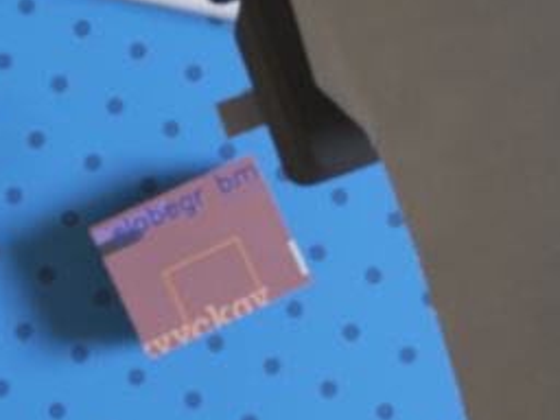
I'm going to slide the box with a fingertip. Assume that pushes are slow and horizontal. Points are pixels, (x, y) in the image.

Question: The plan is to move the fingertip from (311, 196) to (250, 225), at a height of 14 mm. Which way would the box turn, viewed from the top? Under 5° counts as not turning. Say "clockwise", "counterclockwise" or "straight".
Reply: straight

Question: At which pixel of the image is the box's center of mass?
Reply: (200, 253)
